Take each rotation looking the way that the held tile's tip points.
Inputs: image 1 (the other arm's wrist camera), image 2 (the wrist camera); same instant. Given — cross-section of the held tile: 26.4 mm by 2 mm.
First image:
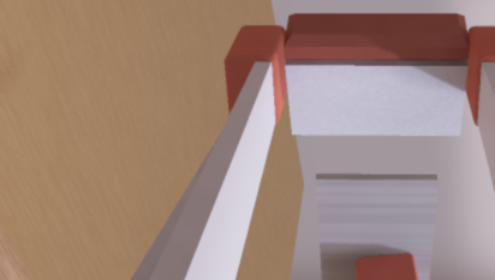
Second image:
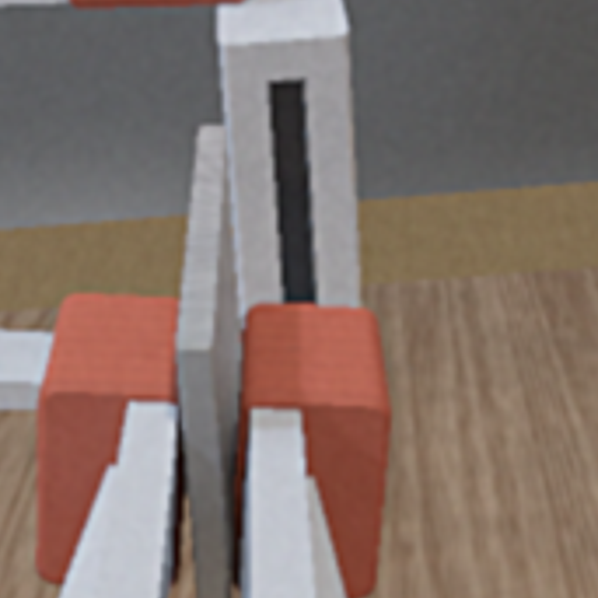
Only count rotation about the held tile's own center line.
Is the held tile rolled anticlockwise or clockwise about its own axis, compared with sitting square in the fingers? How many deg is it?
anticlockwise, 6.5 degrees
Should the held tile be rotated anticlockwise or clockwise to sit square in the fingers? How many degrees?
clockwise, 6.5 degrees
